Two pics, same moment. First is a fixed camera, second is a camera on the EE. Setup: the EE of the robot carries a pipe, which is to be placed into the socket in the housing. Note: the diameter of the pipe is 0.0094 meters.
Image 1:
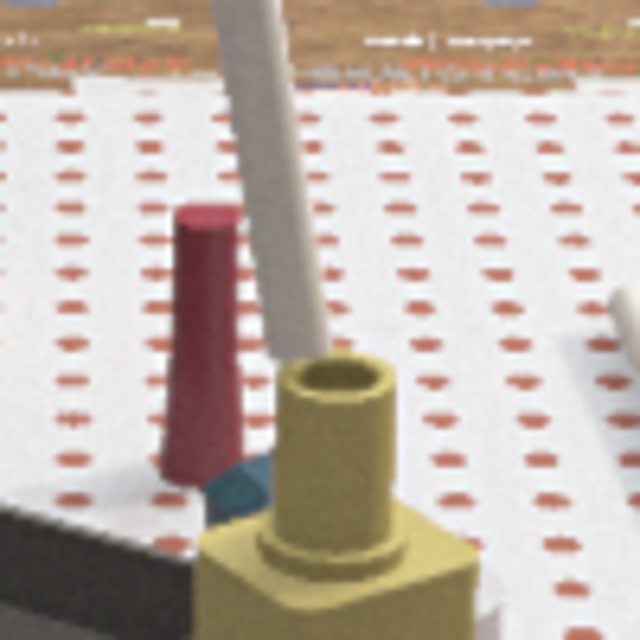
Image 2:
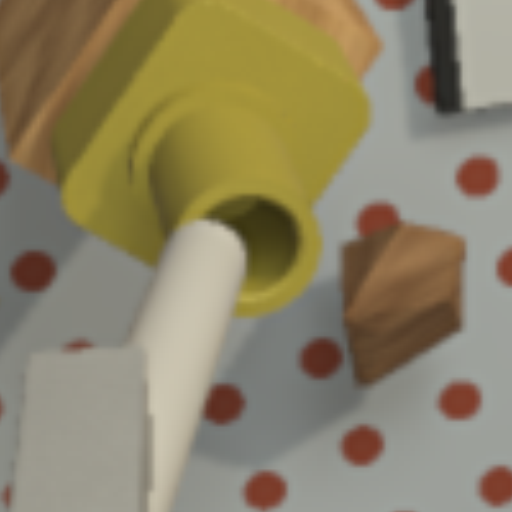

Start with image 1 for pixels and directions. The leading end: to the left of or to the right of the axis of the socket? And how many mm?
4.9 mm left
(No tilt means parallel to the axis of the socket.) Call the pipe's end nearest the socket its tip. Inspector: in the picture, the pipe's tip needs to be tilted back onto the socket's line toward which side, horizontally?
Left
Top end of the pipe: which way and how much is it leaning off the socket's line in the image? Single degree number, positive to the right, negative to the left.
-10°
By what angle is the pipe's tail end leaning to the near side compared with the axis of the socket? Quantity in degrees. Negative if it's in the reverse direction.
-12
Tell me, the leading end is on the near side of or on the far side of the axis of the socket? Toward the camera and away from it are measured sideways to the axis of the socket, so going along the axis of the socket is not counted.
Far side
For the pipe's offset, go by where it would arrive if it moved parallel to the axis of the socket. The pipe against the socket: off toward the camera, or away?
away
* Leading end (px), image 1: (300, 353)
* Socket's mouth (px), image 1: (336, 374)
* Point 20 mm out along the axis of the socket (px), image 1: (339, 238)
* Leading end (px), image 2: (204, 261)
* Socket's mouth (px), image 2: (247, 248)
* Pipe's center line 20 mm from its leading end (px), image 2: (184, 315)
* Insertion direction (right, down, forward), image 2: [-0.12, -0.27, 0.96]
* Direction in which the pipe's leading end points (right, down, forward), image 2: [0.12, -0.13, 0.98]
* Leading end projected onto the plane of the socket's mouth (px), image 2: (201, 253)
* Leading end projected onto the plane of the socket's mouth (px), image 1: (300, 368)
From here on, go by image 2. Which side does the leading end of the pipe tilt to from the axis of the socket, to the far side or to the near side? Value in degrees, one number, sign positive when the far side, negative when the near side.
12
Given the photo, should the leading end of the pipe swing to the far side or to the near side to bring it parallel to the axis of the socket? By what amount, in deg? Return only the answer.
12 deg to the near side
